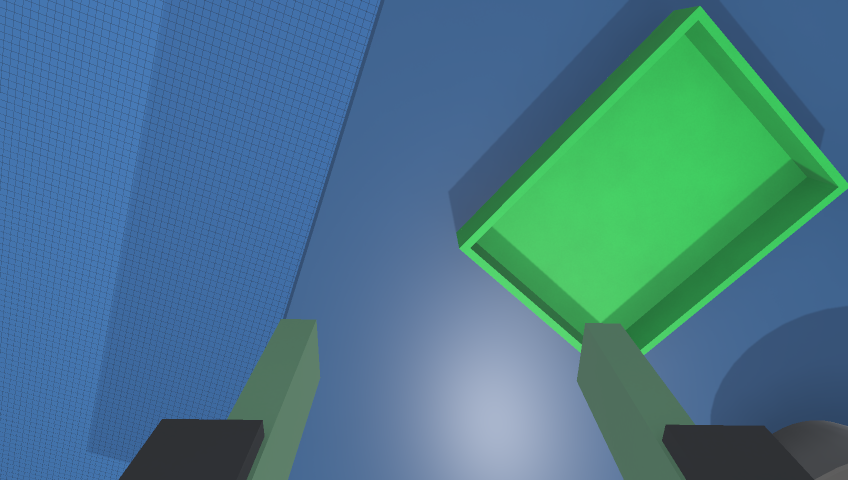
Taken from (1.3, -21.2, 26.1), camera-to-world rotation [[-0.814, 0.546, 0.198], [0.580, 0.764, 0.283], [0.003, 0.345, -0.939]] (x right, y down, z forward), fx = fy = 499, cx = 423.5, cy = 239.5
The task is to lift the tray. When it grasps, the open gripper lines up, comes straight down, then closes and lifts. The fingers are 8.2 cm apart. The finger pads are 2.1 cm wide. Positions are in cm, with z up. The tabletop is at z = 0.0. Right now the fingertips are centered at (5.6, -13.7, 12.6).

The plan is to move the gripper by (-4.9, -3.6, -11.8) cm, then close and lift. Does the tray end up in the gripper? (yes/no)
no
